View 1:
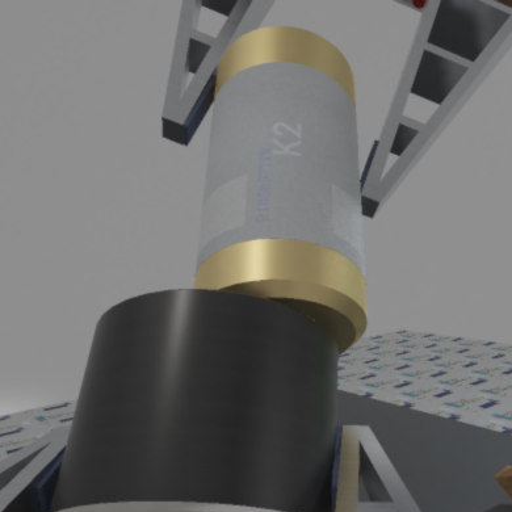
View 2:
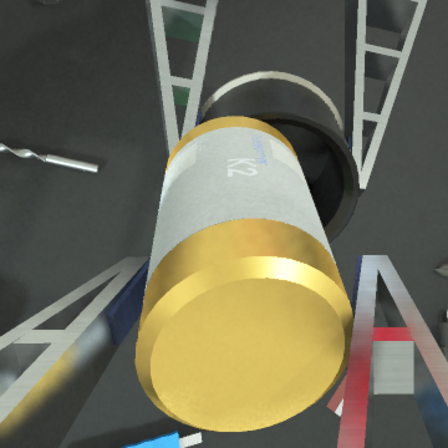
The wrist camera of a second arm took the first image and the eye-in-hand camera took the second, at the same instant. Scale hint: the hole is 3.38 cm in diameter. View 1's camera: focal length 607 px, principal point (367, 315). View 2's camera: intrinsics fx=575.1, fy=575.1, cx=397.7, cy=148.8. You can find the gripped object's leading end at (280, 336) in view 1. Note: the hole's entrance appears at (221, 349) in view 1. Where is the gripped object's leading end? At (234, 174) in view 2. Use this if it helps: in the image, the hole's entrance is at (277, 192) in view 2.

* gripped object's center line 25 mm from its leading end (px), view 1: (283, 219)
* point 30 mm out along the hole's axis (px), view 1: (239, 214)
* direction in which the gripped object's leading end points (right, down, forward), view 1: [0.05, 0.87, -0.49]
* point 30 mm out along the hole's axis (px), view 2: (285, 257)
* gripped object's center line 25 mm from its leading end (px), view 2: (239, 224)
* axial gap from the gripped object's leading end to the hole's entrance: 0.8 mm
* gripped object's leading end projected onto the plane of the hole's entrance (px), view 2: (234, 172)
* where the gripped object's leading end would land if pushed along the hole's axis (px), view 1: (280, 340)

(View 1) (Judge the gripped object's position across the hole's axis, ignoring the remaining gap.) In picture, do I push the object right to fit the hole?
No

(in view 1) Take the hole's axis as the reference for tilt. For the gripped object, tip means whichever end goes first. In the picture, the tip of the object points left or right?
right

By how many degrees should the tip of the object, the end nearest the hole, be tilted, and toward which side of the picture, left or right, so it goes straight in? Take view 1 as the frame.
3° to the left

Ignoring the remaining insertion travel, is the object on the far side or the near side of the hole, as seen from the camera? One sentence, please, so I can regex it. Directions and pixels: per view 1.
It is on the near side.

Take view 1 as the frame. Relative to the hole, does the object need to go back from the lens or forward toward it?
Back from the lens, 5.7 mm.

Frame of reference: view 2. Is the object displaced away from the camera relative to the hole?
No

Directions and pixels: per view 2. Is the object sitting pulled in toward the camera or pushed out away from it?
Pulled in toward the camera, 5.8 mm.
